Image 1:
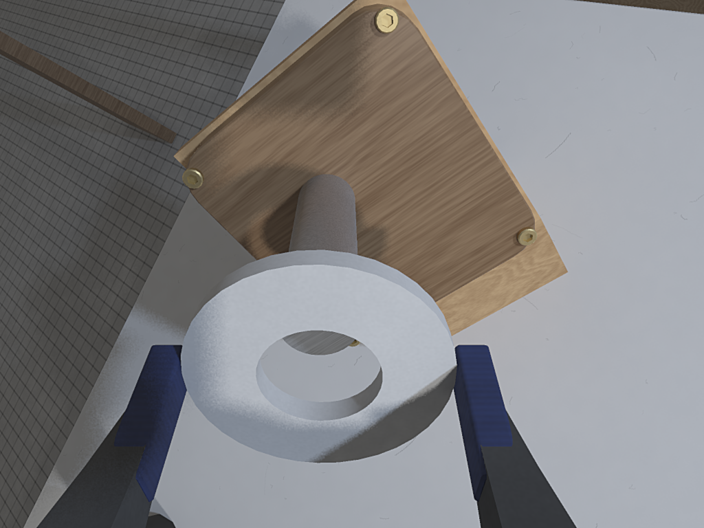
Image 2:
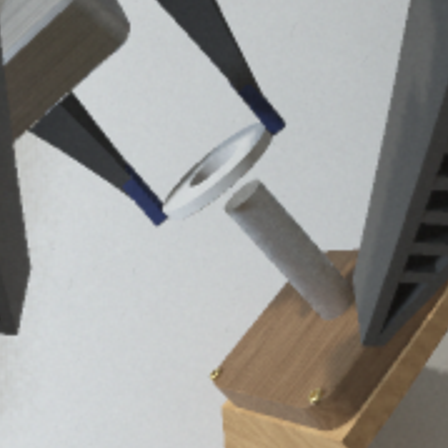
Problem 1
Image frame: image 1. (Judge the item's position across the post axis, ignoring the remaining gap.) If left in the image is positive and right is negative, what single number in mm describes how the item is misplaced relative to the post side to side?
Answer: -0.9 mm

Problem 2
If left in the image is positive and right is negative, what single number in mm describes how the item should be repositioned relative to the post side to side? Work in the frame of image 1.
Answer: +0.9 mm
